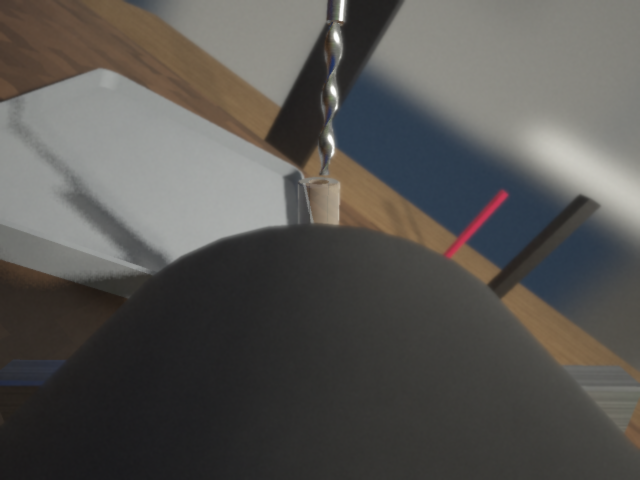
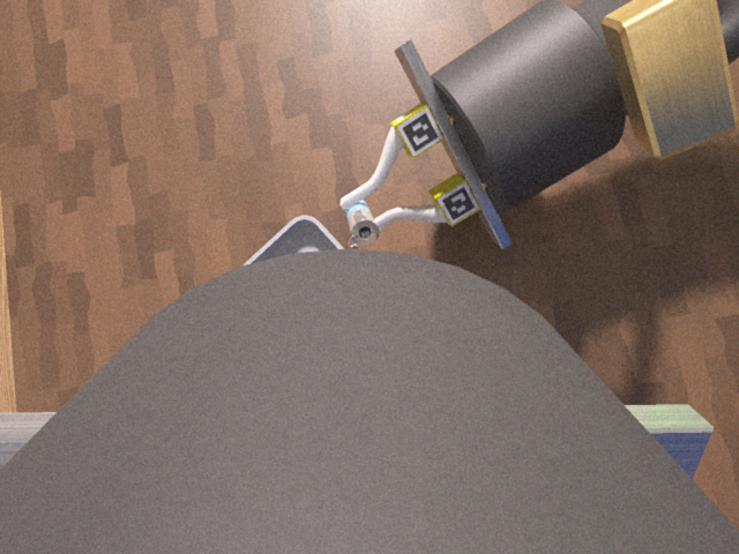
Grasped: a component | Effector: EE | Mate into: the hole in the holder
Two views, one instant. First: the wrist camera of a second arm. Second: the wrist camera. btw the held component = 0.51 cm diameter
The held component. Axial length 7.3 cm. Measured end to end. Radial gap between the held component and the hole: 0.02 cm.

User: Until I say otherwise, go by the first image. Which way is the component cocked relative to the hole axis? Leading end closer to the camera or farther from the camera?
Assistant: Closer
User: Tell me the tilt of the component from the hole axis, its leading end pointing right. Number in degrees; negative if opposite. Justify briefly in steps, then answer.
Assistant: Leading end at [324, 174]
30 mm back along its center line: [332, 65]
If it were straight, that would be at [325, 64]
The difference has a component of 6.9 px right
At about 3.67 px/mm, that's 6.9 / 3.67 = 1.9 mm
Its rear end leans asin(1.9 / 30) = 4° that way, so its leading end points left
Final answer: -4
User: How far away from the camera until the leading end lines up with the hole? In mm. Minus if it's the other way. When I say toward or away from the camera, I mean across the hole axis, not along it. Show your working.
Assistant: The first image: leading end at [324, 174], hole at [318, 181]
The second image: leading end at [352, 237], hole at [365, 233]
Let g be the gap along the axis, d the offset away from the first image's camera, and s the offset to the right in the first image
s ≈ 1.5 mm
In the first image it looks 2.1 mm out along the axis: 0.97 g + 0.25 d = 2.1
In the second image it looks -5.7 mm across the axis (right is positive): -0.98 d - 0.22 s = -5.7
Solving: g = 0.8 mm, d = 5.5 mm
Final answer: -5.5
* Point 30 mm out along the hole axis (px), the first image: [319, 66]
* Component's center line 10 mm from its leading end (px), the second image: [352, 244]
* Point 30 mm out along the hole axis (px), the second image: [374, 257]
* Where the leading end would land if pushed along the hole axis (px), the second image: [352, 237]
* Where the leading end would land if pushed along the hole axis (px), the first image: [324, 177]
